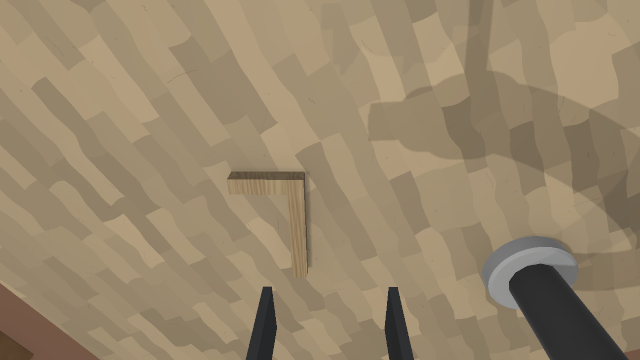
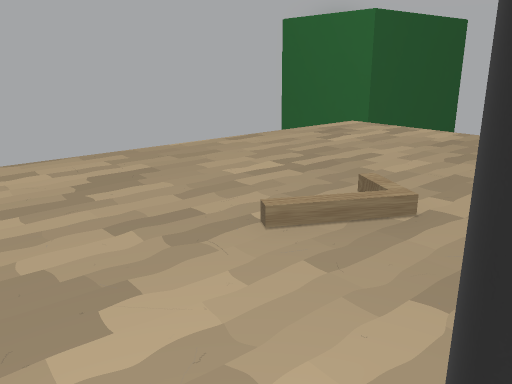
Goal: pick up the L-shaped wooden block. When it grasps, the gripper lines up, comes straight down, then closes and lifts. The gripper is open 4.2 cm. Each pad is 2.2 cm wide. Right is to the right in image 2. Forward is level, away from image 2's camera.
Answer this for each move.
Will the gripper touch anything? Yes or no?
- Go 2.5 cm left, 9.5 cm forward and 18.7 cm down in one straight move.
No
